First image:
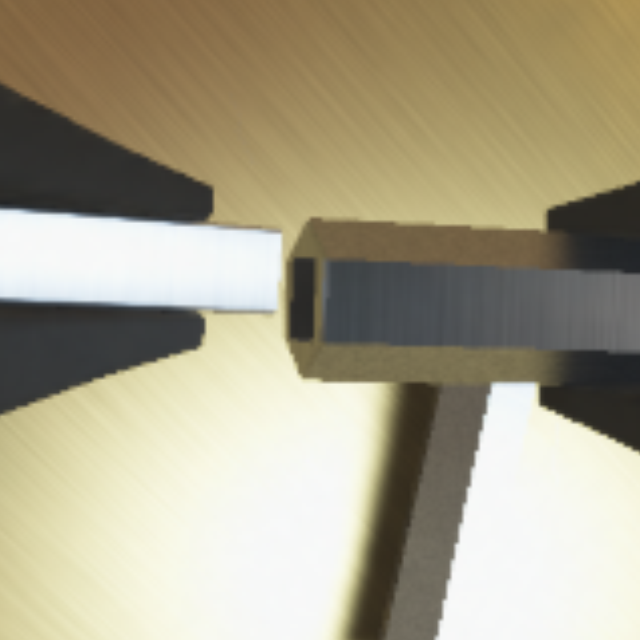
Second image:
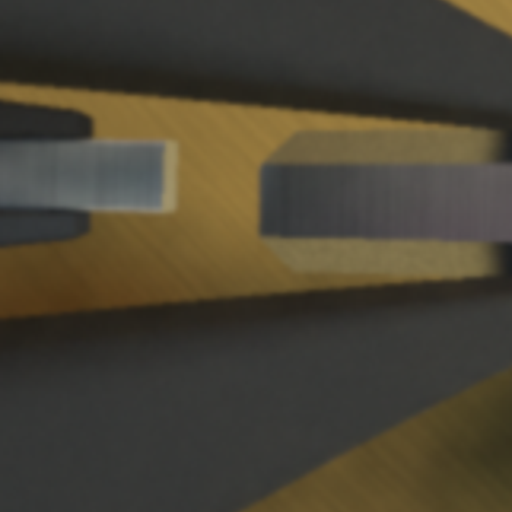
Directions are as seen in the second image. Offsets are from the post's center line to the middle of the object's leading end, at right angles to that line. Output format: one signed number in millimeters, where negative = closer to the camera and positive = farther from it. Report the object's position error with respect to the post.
5
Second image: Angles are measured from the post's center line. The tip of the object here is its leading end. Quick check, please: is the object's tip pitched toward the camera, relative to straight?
No
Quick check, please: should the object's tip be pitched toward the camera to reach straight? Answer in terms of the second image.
Yes
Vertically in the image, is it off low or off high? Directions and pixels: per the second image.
Low
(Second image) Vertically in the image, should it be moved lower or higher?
Higher
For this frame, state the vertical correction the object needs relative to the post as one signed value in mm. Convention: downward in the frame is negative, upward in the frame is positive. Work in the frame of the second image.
+2 mm
